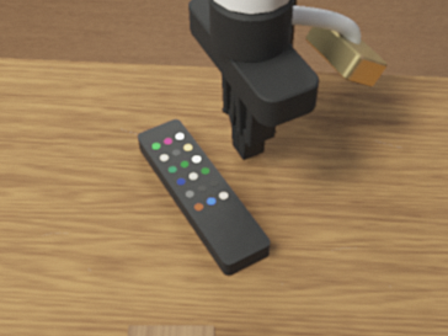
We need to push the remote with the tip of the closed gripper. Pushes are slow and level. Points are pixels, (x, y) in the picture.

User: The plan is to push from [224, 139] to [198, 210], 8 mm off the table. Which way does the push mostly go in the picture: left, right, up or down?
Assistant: down

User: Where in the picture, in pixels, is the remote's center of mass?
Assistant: [200, 191]

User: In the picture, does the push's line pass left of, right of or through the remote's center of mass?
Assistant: Through it

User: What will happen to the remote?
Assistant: It slides along with almost no turn.
